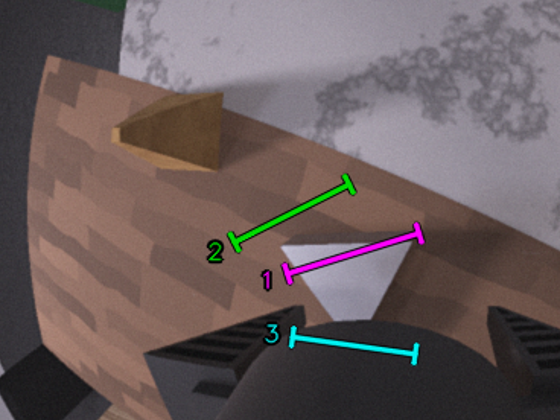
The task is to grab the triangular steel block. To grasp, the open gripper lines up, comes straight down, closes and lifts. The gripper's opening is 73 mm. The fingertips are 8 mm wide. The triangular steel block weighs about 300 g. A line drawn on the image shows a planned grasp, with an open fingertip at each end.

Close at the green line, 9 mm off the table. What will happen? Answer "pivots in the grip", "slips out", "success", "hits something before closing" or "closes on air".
closes on air
